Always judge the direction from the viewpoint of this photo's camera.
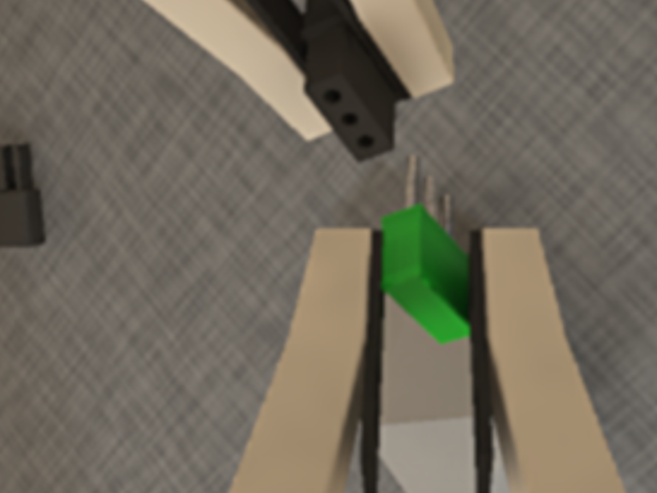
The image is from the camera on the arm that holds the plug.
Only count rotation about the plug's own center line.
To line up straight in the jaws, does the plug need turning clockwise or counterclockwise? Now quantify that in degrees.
29° clockwise

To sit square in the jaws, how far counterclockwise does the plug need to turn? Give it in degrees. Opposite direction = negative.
-29

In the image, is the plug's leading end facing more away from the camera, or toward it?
Away
